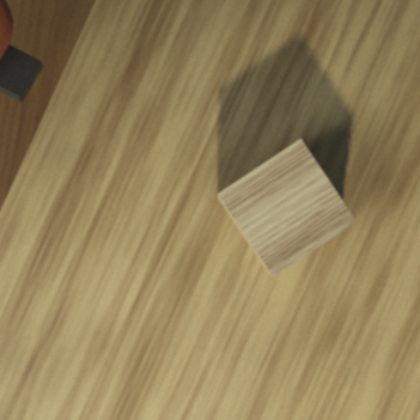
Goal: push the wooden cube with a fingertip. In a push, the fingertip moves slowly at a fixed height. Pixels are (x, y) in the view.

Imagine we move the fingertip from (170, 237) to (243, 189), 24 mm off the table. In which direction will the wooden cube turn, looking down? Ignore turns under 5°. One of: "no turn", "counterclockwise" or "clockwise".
clockwise
